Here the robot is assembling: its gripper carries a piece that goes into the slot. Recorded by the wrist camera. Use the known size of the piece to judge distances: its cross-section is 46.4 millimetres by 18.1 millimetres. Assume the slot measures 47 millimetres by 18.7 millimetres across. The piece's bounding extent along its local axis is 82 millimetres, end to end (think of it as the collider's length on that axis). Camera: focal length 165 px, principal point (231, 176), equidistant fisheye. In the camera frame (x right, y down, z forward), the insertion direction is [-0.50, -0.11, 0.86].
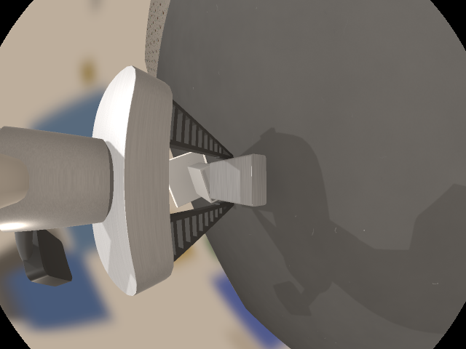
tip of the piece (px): (215, 180)
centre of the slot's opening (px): (212, 184)
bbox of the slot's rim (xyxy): [201, 166, 223, 201]
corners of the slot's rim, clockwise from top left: (201, 170), (213, 166), (223, 196), (211, 201)
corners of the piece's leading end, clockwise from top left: (209, 162), (221, 163), (222, 197), (209, 198)
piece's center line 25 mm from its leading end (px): (226, 180)
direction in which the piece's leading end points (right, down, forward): [-0.56, 0.03, 0.83]

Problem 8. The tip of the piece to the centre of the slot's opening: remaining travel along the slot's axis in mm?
Can't tell exactly from this far: roughly 6 to 31 mm. A closer look would help.
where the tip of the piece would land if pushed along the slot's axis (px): (210, 178)
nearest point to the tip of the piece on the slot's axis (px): (217, 186)

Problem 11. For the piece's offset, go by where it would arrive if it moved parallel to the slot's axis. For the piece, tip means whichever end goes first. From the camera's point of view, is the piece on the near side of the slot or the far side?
The near side.

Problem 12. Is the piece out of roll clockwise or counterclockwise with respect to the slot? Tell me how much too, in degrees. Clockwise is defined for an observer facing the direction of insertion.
clockwise, 22°

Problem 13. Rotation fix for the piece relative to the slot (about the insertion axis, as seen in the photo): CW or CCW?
CCW

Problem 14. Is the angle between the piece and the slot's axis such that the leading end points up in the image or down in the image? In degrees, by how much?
down, 9°

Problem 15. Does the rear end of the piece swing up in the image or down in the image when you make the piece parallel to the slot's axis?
down
